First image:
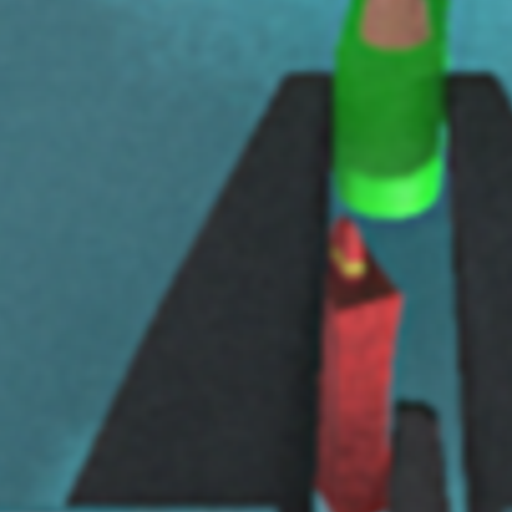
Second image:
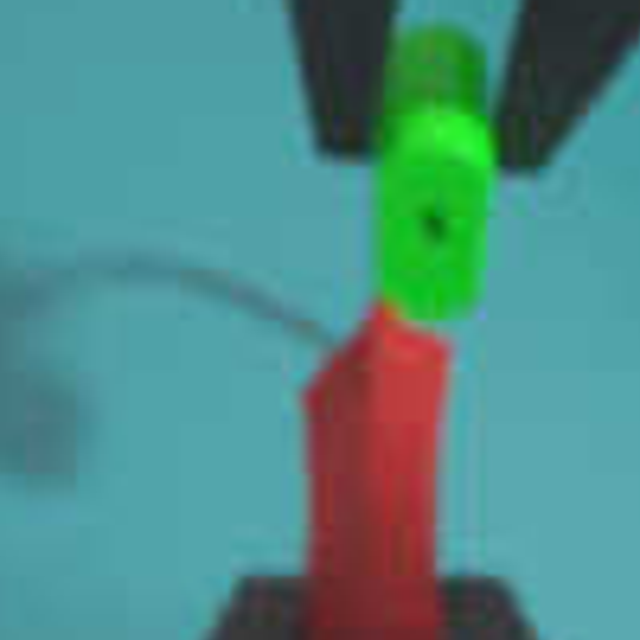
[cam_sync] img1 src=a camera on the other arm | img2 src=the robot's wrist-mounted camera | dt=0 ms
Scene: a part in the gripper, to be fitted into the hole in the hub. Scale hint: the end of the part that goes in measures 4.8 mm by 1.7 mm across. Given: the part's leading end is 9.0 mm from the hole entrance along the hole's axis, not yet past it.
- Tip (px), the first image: (346, 220)
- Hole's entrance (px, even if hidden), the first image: (393, 161)
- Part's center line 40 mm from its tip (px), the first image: (346, 463)
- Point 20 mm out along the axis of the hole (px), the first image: (391, 301)
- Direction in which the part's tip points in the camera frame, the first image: [0.02, -0.87, -0.49]
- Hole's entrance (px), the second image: (433, 227)
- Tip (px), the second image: (376, 304)
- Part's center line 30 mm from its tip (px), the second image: (368, 585)
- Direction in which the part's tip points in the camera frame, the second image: [0.02, -0.87, 0.48]
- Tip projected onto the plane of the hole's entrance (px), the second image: (377, 231)
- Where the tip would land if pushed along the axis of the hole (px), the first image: (345, 155)

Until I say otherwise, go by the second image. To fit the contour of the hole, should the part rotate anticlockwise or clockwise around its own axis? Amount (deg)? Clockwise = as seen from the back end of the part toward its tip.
Can't tell exactly from this view: probably between 10 degrees anticlockwise and 53 degrees anticlockwise. A closer look or another angle would help.

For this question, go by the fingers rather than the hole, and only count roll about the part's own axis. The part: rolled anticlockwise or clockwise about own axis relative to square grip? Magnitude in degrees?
Unclear from this view: somewhere between 51 degrees clockwise and 8 degrees clockwise. A closer look or another angle would help.

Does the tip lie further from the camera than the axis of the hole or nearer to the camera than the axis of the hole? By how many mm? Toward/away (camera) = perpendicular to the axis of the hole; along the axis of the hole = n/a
Further, 0.6 mm

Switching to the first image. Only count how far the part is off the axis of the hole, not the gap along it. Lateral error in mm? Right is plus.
-5.3 mm

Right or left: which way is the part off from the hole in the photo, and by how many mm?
Left, 5.3 mm
